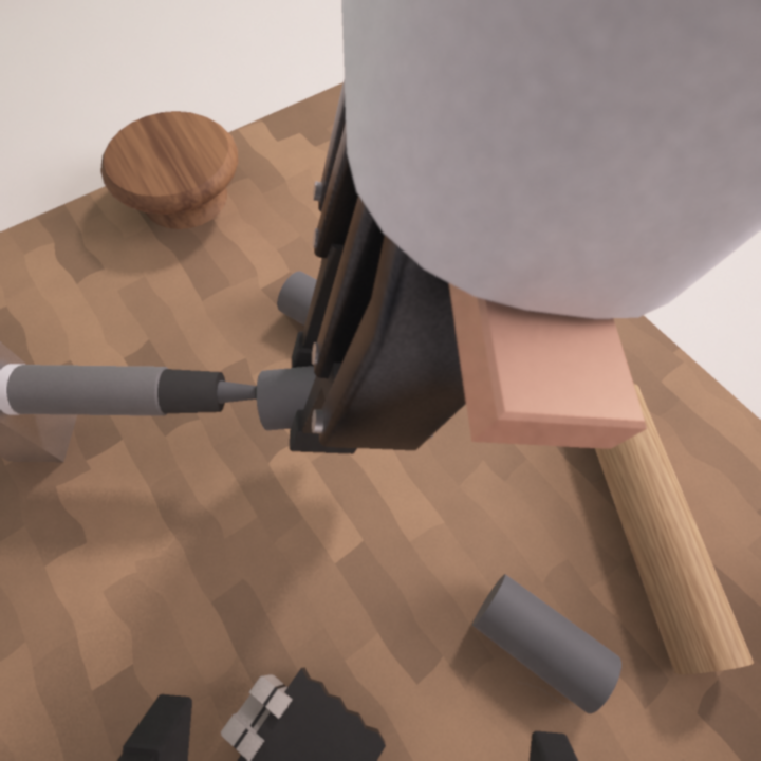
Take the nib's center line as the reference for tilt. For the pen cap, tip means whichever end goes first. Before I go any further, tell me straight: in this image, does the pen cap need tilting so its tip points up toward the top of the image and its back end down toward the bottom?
Yes
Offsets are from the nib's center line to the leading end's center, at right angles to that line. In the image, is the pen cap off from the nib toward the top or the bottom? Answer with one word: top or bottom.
bottom
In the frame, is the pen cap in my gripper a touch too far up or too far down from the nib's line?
down
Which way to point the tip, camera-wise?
Toward the camera.
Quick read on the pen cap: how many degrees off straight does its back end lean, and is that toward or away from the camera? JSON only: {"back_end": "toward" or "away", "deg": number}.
{"back_end": "toward", "deg": 3}
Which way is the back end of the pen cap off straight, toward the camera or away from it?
Toward the camera, by 3°.
